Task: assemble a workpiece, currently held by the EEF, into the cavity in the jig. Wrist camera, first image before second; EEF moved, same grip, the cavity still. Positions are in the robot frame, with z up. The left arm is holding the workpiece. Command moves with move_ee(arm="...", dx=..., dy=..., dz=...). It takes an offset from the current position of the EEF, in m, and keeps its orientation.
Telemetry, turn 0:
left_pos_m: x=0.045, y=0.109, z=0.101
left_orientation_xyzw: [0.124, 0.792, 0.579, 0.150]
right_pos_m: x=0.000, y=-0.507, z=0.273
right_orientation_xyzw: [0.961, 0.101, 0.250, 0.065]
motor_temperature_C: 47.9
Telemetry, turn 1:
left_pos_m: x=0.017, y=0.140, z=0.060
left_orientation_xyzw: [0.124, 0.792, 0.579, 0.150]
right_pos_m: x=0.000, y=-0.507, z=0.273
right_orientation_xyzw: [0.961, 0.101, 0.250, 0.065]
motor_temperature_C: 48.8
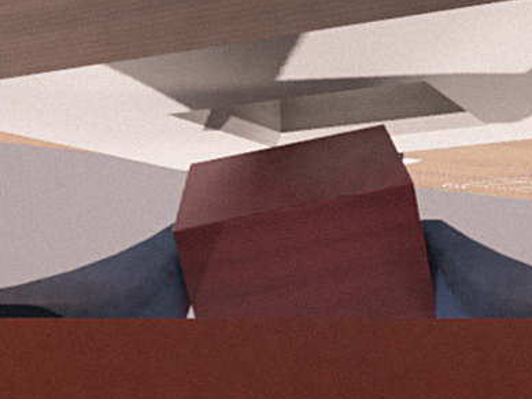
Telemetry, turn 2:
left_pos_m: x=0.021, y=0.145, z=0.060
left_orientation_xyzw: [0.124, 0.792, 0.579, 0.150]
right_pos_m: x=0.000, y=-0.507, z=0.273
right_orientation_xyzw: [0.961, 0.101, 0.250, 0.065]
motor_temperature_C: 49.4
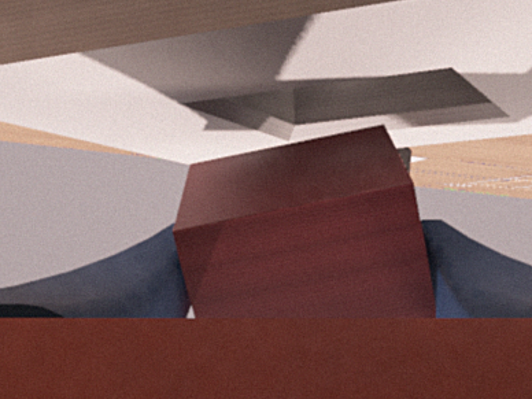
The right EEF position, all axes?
x=0.000, y=-0.507, z=0.273

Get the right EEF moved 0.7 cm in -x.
move_ee(arm="right", dx=-0.007, dy=0.000, dz=0.000)

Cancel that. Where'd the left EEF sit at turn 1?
x=0.017, y=0.140, z=0.060
